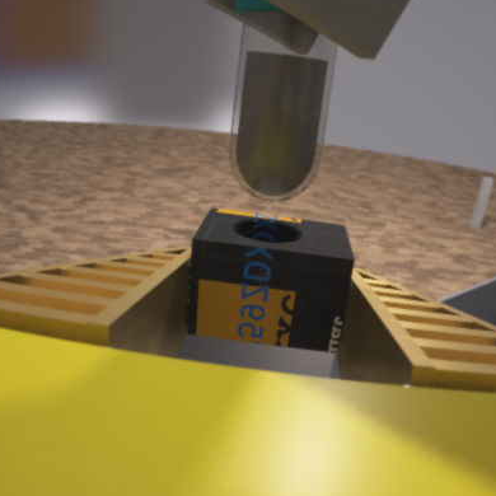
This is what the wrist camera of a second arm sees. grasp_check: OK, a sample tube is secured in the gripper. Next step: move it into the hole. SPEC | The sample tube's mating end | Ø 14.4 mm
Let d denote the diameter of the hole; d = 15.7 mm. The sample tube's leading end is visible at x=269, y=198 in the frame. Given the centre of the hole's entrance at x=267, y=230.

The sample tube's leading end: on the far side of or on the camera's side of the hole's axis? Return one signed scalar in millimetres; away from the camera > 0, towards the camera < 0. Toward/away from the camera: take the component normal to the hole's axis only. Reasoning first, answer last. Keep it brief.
Tip at x=269, y=198, hole at x=267, y=230
Gap along the axis ≈ 16.4 mm
Pushed straight in, it lands at x=258, y=291
Its miss has a component of 61.0 px towards the camera
Scale that way ≈ 1.82 px/mm
Offset = 61.0 / 1.82 = 33.5 mm
Answer: -33.5
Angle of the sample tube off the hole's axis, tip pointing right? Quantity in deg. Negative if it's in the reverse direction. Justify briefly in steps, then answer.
Tip at x=269, y=198
20 mm back along its center line: x=285, y=72
If it were straight, that would be at x=285, y=72
The difference has a component of 0.3 px left
At about 6.69 px/mm, that's 0.3 / 6.69 = 0.0 mm
Its rear end leans asin(0.0 / 20) = 0° that way
Answer: 0
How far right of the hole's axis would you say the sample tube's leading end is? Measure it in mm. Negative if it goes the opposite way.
-0.4
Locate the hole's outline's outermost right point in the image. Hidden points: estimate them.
x=300, y=234
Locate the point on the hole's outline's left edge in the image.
x=234, y=226
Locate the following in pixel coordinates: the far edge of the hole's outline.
x=268, y=220
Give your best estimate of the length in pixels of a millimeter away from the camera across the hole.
1.4
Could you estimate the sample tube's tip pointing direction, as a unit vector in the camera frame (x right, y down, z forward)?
[-0.12, 0.91, 0.40]
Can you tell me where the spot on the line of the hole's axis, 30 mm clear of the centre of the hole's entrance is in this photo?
x=284, y=101
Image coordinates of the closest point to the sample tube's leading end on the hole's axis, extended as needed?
x=276, y=161
